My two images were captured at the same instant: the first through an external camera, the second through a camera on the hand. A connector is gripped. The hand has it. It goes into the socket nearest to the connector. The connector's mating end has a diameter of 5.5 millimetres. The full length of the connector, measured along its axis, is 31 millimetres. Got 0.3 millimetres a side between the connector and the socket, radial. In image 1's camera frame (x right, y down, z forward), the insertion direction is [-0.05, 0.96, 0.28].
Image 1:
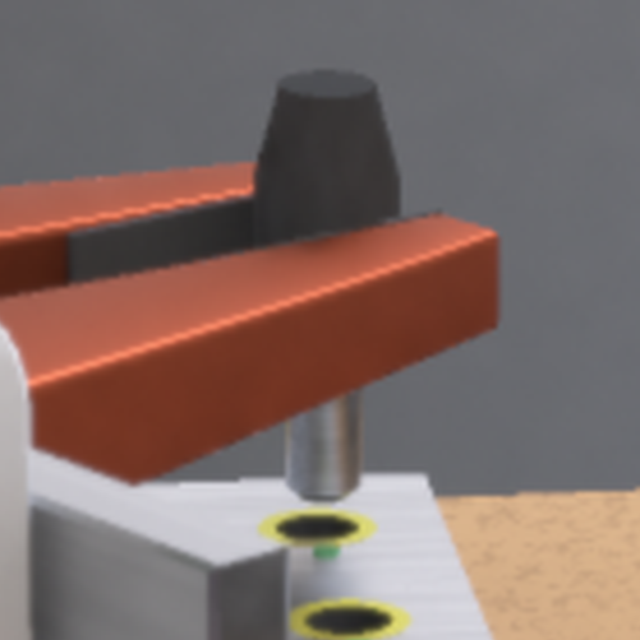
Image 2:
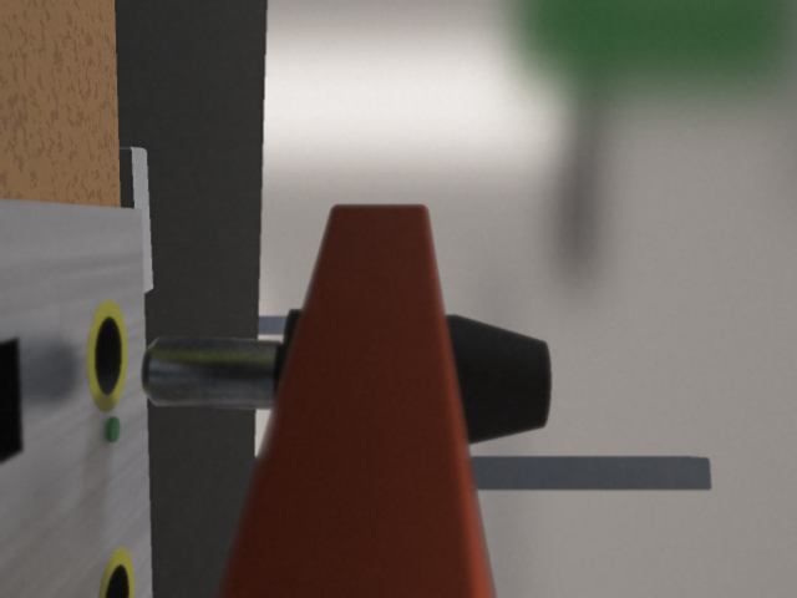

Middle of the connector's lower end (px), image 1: (322, 493)
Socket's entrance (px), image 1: (317, 528)
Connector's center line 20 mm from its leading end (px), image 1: (326, 232)
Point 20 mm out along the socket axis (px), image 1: (317, 265)
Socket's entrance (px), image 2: (108, 355)
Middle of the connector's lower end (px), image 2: (148, 370)
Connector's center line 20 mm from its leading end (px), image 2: (402, 379)
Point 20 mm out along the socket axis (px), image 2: (364, 355)
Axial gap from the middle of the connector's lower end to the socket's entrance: 3 mm
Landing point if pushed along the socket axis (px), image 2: (110, 370)
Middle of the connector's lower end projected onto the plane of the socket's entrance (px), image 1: (322, 533)
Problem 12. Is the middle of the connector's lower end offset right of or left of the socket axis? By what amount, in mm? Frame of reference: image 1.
0 mm
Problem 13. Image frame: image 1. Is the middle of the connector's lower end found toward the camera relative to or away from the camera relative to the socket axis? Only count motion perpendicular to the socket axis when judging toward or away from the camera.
Toward
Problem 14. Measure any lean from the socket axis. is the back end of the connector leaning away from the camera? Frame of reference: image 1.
no
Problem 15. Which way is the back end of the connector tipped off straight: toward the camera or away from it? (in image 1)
The back end is tipped toward the camera.
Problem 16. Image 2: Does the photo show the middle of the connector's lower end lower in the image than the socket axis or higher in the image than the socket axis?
Lower
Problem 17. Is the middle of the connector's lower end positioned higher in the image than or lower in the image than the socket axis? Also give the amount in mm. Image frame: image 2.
Lower, 1 mm
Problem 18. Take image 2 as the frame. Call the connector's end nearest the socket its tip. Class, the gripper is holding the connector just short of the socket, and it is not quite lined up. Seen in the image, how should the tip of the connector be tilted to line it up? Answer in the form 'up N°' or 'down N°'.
down 2.0°
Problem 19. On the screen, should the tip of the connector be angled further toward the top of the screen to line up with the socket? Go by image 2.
No
